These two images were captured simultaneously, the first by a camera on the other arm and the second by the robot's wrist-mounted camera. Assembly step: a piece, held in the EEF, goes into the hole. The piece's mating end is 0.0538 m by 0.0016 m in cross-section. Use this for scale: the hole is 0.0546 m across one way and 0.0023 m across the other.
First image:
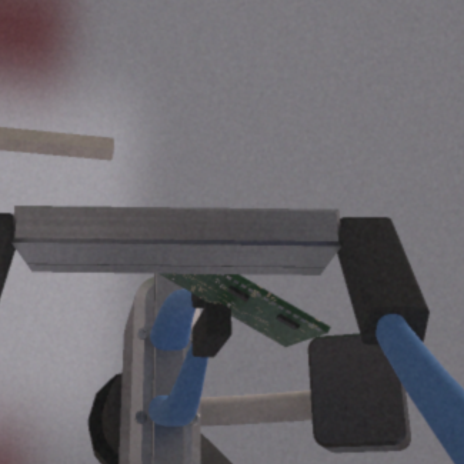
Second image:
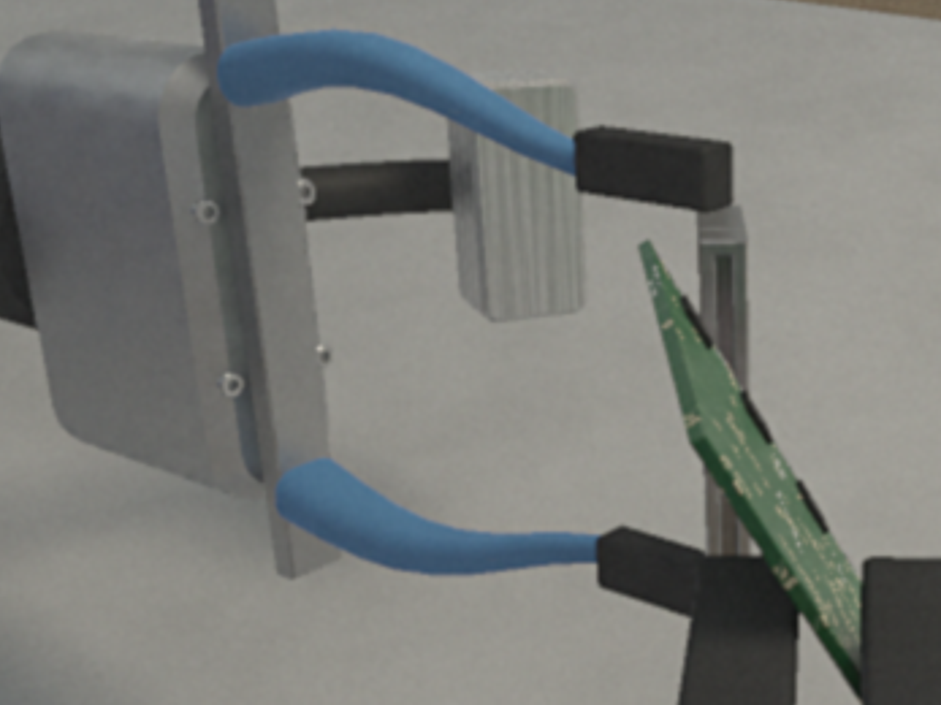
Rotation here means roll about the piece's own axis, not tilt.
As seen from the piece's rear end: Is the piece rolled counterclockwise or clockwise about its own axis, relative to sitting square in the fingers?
Counterclockwise

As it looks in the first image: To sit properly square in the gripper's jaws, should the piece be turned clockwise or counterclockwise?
Counterclockwise

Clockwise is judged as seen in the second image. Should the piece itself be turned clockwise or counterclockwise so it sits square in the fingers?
Clockwise
